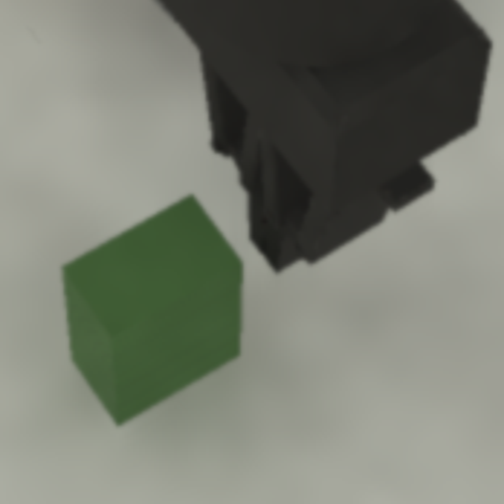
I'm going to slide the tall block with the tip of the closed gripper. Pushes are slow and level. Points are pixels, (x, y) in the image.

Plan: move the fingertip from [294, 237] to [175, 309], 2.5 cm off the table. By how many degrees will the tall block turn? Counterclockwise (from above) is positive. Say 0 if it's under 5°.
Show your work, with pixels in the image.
In the image, it goes mostly left.
The center of mass is at [154, 312]. Projected to the push's height, it's at [154, 322].
The push's line passes through the center of mass.
Pushing left, through the center of mass, slides it with almost no turn.
Answer: 0
